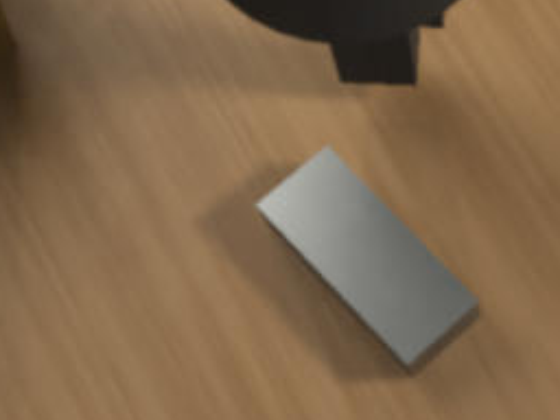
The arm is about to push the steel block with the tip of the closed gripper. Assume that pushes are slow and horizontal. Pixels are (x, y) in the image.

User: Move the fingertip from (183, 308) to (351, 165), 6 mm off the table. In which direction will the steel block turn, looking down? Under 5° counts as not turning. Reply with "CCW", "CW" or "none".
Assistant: CW
